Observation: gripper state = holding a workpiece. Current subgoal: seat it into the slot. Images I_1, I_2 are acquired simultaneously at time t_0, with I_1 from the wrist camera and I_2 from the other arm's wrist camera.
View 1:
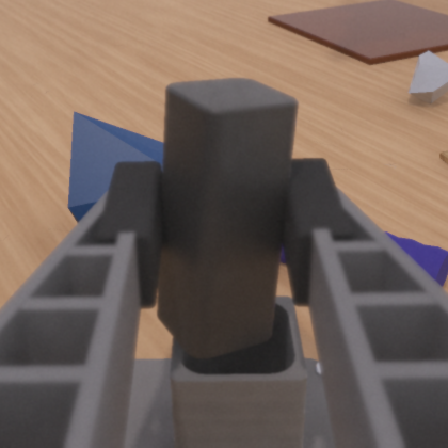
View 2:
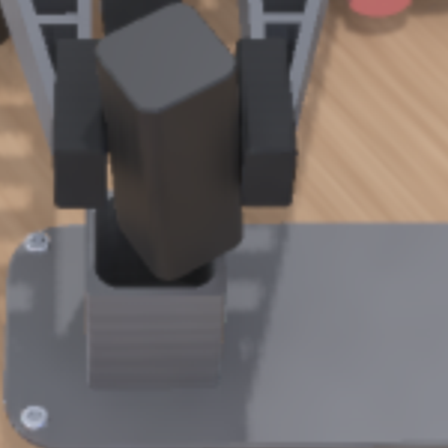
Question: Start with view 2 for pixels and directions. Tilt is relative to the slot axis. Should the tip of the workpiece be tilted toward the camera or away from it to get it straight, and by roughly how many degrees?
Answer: Toward the camera, 5°
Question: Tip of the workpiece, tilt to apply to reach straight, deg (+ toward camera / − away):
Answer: 5°
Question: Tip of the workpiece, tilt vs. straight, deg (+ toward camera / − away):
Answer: -5°
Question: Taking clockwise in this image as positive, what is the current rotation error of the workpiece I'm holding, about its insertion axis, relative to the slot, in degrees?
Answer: -29°
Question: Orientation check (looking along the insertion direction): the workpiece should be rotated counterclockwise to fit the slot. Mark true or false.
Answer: False
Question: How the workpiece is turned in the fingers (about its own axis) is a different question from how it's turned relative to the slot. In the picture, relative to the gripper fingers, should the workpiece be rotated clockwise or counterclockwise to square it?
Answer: It should be rotated clockwise.
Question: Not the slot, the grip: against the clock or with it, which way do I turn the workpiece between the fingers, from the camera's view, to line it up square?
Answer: with
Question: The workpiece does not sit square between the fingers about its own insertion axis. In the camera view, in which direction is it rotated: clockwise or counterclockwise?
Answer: Counterclockwise
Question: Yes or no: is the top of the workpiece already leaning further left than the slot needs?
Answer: yes
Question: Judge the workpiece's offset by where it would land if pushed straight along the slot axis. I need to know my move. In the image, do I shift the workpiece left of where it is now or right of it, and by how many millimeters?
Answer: Left of it, 4.0 mm
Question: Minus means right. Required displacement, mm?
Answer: 4.0 mm
